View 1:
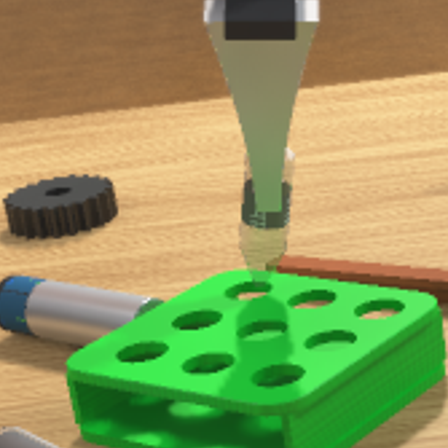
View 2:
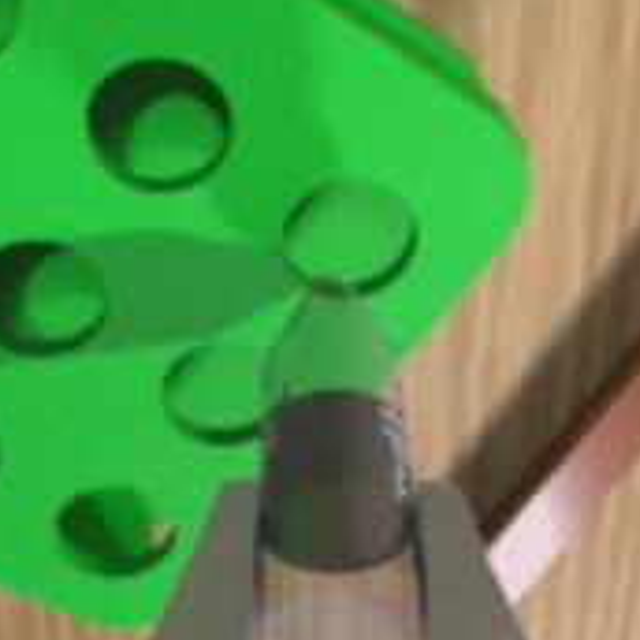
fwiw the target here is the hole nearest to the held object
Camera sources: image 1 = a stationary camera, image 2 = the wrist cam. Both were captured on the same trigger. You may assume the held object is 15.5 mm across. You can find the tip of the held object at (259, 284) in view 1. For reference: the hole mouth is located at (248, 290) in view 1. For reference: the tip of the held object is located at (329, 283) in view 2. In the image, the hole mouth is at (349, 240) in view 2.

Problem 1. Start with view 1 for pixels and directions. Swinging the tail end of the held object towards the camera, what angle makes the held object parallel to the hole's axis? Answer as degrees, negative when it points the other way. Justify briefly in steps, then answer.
If it were straight, the held object would be seen about 70° from end-on
It's seen about 64° from end-on
Its tail end leans 70 - 64 = 6° nearer to the camera, so its tip points further from the camera
Answer: -6

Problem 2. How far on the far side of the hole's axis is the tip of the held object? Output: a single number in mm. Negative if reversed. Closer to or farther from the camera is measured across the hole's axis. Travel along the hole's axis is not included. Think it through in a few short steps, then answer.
View 1: tip at (259, 284), hole at (248, 290)
View 2: tip at (329, 283), hole at (349, 240)
Let g be the gap along the axis, d the offset away from view 1's camera, and s the offset to the right in view 1
s ≈ 4.0 mm
In view 1 it looks 1.3 mm out along the axis: 0.94 g + 0.35 d = 1.3
In view 2 it looks -3.6 mm across the axis (right is positive): 0.99 d - 0.14 s = -3.6
Solving: g = 2.5 mm, d = -3.1 mm
Answer: -3.1

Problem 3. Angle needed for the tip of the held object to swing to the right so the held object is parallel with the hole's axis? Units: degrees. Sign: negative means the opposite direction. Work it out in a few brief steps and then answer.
Tip at (259, 284)
20 mm back along its center line: (264, 229)
If it were straight, that would be at (250, 227)
The difference has a component of 13.3 px to the right
At about 3.08 px/mm, that's 13.3 / 3.08 = 4.3 mm
Its tail end leans asin(4.3 / 20) = 12° that way, so its tip points to the left
Answer: 12

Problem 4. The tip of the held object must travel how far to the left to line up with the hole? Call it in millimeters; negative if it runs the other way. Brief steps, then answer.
Tip at (259, 284), hole at (248, 290)
Gap along the axis ≈ 2.5 mm
Pushed straight in, it lands at (260, 291)
Its miss has a component of 12.2 px to the right
Scale that way ≈ 3.03 px/mm
Offset = 12.2 / 3.03 = 4.0 mm
Answer: 4.0
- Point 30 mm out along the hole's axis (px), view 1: (234, 204)
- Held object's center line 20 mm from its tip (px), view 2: (334, 412)
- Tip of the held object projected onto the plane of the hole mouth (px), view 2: (327, 272)
